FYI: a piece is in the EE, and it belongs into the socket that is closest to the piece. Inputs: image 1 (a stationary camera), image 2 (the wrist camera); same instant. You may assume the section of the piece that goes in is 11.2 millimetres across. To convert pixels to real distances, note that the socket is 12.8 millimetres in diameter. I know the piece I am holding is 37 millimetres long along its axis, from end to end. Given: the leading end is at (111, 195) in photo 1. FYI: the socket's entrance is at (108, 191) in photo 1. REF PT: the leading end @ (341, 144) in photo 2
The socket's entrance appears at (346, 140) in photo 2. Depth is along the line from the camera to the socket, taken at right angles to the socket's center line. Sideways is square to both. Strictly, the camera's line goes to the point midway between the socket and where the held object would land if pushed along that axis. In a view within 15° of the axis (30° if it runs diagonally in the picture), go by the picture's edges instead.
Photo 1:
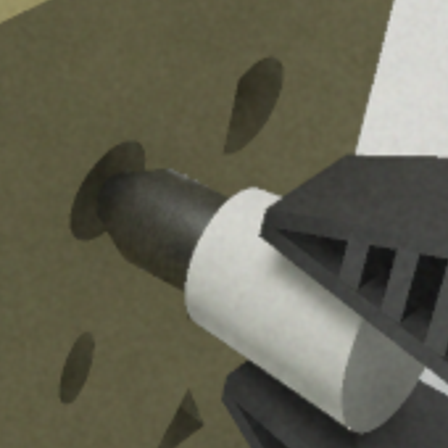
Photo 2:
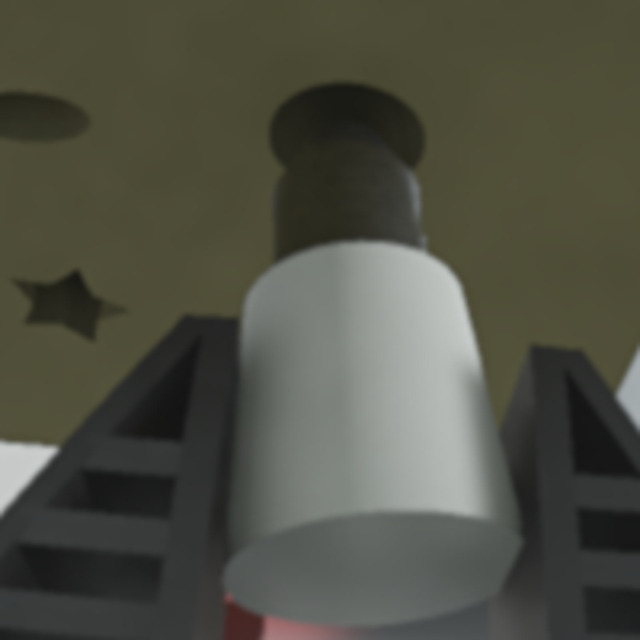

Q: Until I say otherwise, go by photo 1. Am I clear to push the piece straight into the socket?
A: No. Tilt the piece's tail end 6° toward the bottom of the picture and 5° to the far side, pivoting on its leading end. Then push it straight in.
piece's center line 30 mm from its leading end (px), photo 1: (339, 313)
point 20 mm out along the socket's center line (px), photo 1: (251, 286)
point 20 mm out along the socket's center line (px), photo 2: (325, 344)
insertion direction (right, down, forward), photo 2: [-0.01, -0.86, 0.50]
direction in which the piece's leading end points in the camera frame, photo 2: [-0.13, -0.87, 0.47]
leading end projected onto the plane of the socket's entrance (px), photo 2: (341, 140)
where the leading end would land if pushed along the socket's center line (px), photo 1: (108, 193)
